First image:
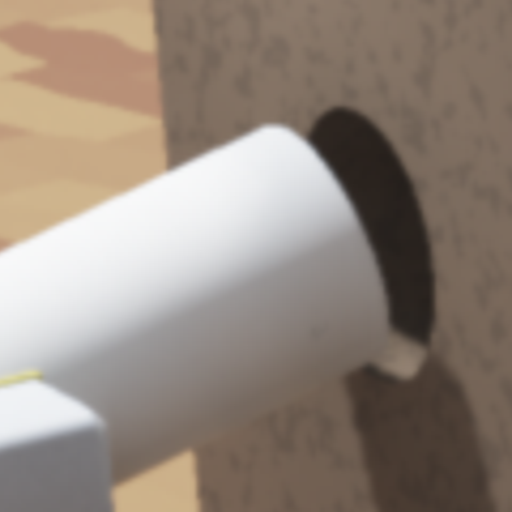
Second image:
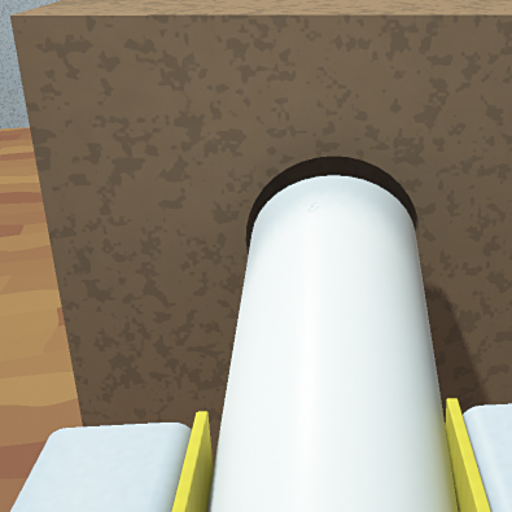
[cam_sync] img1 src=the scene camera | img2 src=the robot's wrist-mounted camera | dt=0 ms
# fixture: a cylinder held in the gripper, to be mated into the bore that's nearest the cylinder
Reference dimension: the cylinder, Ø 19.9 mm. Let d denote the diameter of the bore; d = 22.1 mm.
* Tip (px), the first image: (321, 244)
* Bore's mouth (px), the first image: (365, 245)
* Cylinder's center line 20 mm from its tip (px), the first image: (100, 351)
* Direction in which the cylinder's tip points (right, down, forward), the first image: [0.86, -0.44, 0.28]
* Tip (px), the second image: (334, 244)
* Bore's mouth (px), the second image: (333, 238)
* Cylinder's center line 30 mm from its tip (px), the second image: (333, 456)
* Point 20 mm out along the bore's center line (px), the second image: (338, 319)
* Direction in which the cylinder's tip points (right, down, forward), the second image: [-0.06, -0.56, 0.83]
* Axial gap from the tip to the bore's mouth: 0.4 cm
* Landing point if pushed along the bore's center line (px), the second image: (333, 232)
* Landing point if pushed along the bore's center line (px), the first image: (364, 234)
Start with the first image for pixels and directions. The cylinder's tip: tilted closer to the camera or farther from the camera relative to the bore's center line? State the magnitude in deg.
Closer, 6°
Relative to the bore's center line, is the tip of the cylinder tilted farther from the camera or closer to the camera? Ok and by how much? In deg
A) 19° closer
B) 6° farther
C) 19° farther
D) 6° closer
D
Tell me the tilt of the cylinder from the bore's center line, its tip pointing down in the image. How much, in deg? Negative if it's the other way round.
-12
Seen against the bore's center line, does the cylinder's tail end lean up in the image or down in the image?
Down
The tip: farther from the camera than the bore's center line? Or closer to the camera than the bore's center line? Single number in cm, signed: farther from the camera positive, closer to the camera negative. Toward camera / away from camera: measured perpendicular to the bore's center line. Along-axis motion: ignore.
0.0
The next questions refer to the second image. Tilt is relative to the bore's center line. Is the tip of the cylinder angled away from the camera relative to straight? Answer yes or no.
no
